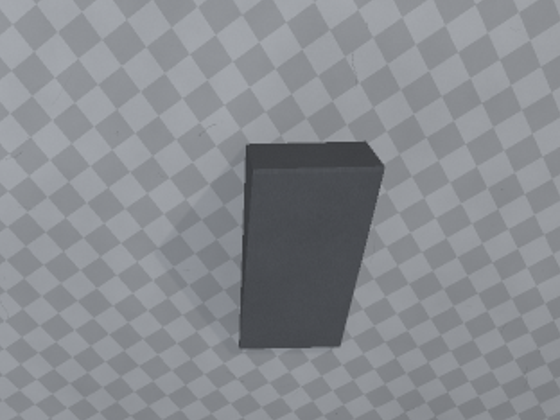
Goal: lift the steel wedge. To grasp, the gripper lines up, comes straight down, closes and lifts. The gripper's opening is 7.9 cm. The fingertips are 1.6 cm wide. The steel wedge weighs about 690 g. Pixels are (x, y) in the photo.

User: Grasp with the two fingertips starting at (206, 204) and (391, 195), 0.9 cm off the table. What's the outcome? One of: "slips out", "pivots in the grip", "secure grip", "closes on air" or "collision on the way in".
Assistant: secure grip
